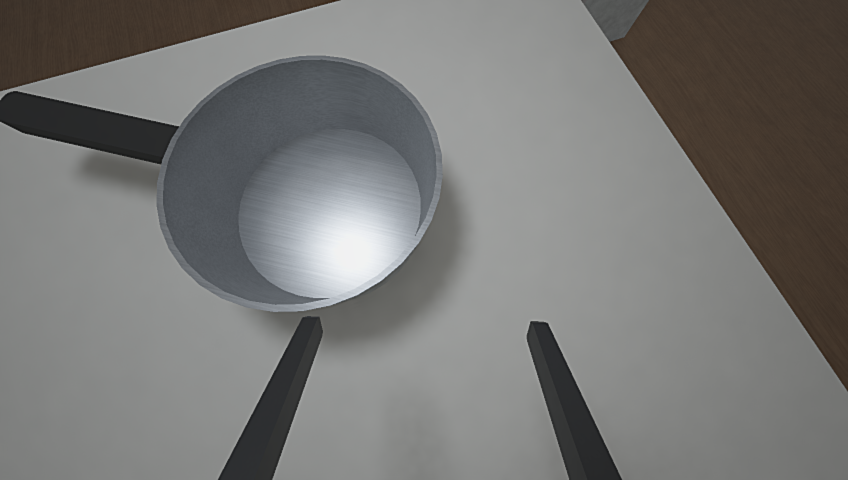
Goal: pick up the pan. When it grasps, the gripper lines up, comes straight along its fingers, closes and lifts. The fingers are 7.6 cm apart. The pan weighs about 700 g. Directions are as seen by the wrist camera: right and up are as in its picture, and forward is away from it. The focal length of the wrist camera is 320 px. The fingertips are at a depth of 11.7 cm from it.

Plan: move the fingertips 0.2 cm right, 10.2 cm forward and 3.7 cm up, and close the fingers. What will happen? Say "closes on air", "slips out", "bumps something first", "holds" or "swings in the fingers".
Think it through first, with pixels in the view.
Open fingertips: [371, 231] and [482, 233]
Their height above the table: 1.7 cm
Way in: a finger hits the pan at [342, 298].
Answer: bumps something first

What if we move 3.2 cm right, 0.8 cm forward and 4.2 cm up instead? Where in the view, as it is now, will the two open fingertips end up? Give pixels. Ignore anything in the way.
[408, 212] and [603, 215]
